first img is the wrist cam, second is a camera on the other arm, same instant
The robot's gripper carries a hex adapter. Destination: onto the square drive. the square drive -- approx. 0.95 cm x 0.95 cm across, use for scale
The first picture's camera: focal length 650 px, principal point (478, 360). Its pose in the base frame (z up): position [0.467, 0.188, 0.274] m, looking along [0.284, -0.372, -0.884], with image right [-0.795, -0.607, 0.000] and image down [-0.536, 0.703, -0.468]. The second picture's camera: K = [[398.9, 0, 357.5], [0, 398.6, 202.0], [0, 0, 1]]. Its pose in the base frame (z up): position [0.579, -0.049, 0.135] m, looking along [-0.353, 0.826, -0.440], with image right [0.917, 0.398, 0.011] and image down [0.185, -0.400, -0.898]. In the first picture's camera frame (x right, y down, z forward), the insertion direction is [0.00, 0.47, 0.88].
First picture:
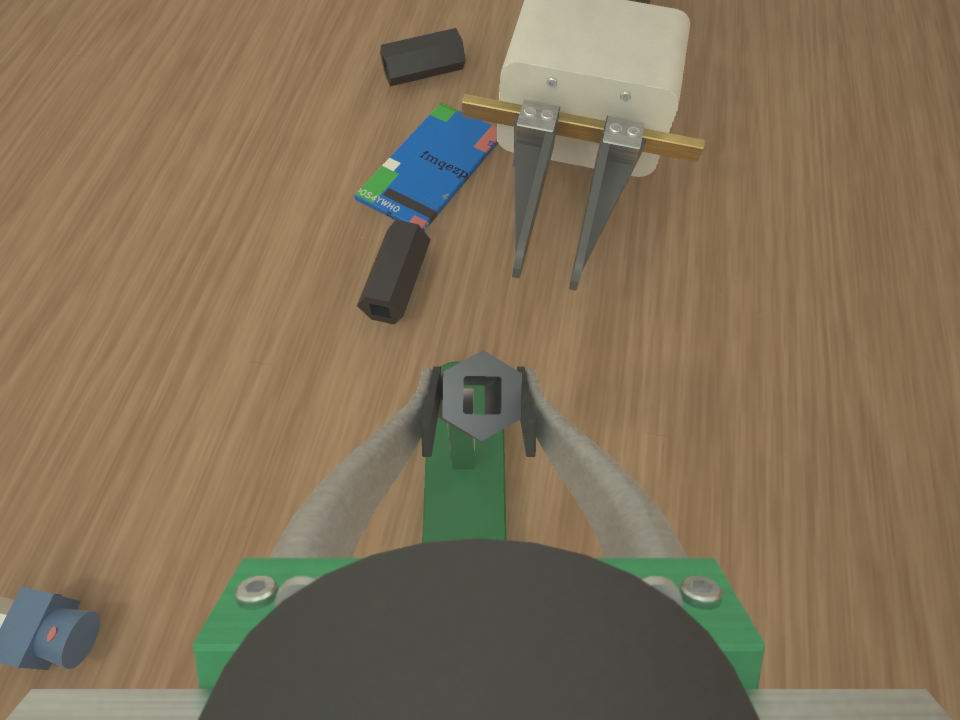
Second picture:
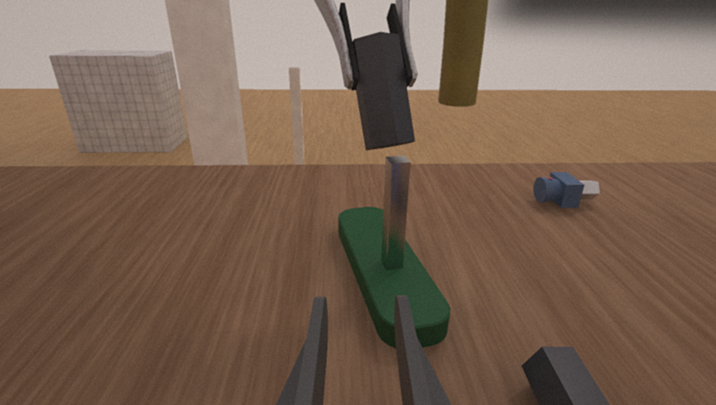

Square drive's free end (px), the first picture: (459, 401)
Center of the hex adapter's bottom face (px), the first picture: (469, 400)
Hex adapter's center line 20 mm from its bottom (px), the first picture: (474, 398)
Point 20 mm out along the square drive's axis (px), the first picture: (458, 374)
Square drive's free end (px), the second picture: (398, 159)
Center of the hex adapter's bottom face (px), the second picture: (389, 146)
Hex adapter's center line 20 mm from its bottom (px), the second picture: (383, 102)
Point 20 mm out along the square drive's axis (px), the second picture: (400, 116)
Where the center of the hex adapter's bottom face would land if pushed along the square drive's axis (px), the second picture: (389, 158)
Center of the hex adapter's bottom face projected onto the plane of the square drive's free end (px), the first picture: (469, 407)

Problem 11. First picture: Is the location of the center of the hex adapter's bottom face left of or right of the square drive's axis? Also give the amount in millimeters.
Right, 3 mm

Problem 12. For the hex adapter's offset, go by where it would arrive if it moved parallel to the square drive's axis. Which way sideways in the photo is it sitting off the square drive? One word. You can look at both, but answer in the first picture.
right

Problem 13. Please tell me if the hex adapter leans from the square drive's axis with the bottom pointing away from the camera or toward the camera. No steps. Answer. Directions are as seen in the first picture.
Away

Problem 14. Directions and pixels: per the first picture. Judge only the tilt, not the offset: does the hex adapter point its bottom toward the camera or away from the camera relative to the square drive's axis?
Away

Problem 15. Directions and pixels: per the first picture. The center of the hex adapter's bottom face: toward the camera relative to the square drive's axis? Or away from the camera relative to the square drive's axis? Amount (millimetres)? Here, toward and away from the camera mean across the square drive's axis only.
Toward, 3 mm

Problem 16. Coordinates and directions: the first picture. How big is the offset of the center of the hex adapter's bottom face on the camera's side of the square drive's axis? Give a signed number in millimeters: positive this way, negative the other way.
+3
